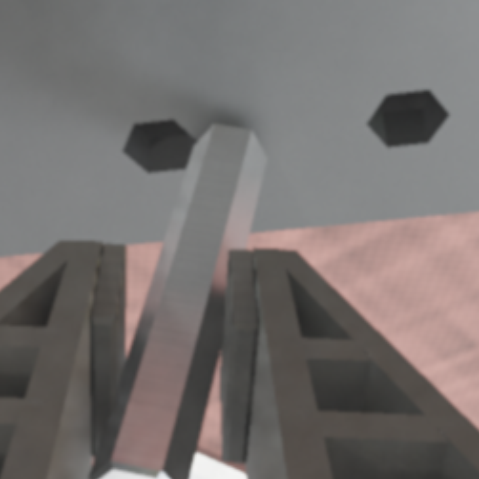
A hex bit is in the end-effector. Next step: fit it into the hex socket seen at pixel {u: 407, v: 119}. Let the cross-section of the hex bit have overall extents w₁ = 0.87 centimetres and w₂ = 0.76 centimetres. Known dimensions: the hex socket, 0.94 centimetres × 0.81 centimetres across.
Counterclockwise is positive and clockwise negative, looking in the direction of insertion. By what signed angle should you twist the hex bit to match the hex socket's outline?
+12°
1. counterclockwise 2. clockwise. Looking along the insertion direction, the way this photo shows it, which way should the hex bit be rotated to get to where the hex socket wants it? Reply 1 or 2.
1
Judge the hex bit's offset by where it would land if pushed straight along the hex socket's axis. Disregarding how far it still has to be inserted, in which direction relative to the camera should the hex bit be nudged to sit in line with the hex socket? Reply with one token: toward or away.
toward
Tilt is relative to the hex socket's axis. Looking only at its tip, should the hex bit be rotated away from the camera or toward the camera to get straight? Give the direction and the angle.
Toward the camera, 5°
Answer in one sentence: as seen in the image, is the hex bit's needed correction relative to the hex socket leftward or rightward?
Its needed correction is rightward.
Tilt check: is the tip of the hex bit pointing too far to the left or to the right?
right
